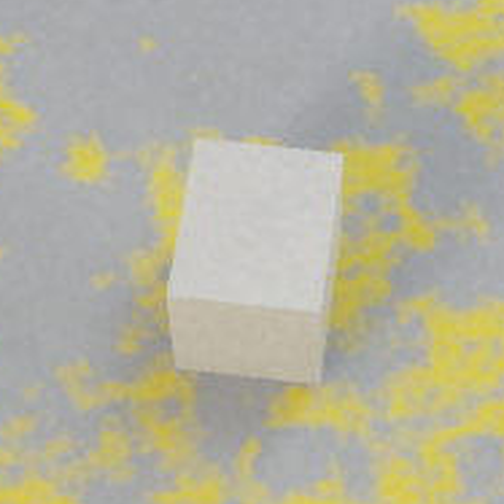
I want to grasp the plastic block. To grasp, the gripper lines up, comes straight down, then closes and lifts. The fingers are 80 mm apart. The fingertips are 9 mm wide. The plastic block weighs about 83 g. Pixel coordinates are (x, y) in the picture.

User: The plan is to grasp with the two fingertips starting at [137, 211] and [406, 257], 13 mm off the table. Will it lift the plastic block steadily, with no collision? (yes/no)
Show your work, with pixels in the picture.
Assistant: Way in: clear.
The fingers overlap it by 30 mm from their tips.
Width at the pads: 41 mm
Once gripped, the pads press on it head-on.
Weight: about 83 g
Center of mass: [258, 262], 15 mm horizontally from the middle of where it's gripped
The pads can hold that.
Answer: yes
